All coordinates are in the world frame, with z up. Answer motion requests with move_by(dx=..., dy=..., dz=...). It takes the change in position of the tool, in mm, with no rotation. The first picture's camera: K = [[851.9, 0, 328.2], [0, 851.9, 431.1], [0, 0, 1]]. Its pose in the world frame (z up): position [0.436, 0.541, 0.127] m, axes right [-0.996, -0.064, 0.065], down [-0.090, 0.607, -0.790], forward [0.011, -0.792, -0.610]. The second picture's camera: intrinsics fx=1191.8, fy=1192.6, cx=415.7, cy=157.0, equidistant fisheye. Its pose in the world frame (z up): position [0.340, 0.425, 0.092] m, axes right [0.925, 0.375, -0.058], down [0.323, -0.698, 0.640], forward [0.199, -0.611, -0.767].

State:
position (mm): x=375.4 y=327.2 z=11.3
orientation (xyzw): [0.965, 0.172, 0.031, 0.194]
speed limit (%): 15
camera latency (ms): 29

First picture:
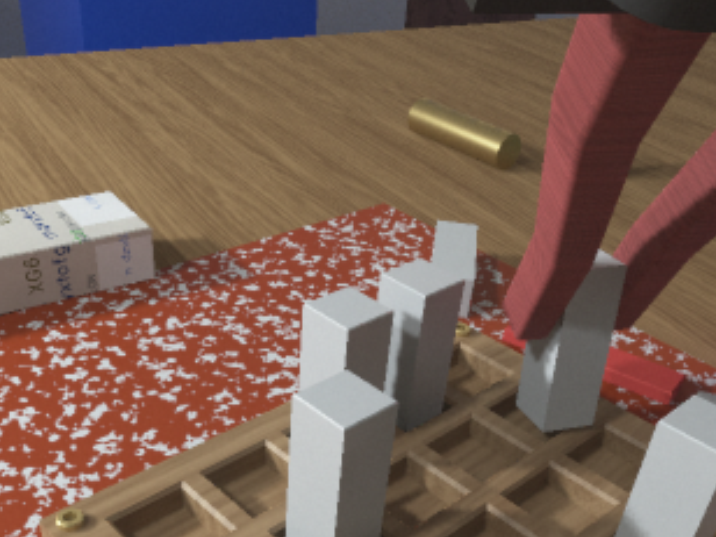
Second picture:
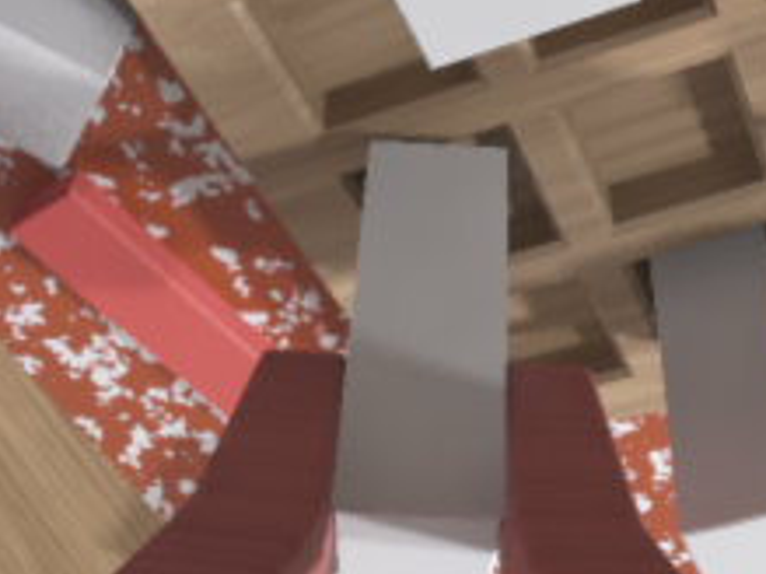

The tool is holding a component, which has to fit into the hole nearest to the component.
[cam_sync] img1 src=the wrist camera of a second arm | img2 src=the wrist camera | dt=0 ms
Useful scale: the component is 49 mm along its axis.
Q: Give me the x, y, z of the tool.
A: x=375.4 y=327.2 z=11.3
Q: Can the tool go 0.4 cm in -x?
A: move_by(dx=-4.0, dy=0.0, dz=0.0)
